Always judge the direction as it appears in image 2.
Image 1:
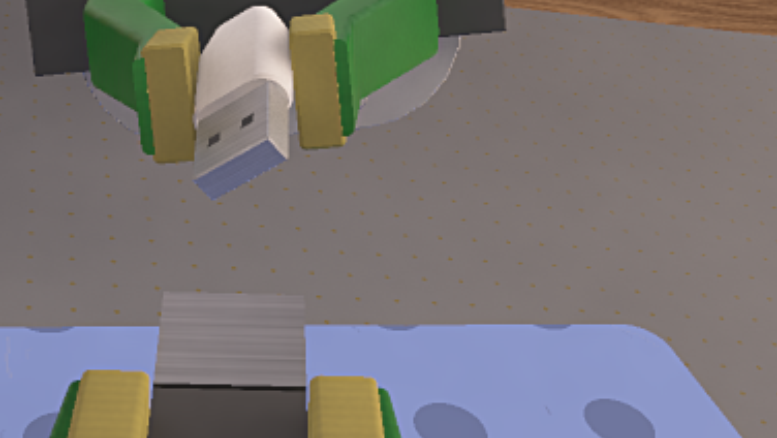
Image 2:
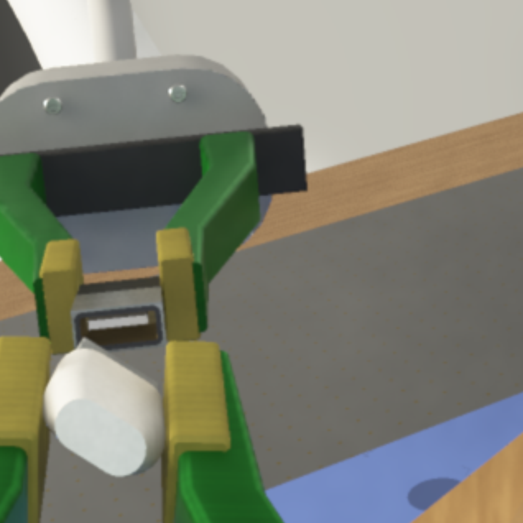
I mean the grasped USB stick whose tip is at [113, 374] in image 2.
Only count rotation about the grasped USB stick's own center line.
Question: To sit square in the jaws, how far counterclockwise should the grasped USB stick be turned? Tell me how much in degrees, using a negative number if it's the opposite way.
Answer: 30
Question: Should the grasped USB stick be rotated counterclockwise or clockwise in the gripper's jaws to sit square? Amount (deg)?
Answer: counterclockwise, 30°
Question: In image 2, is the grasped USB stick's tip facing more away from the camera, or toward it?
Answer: away
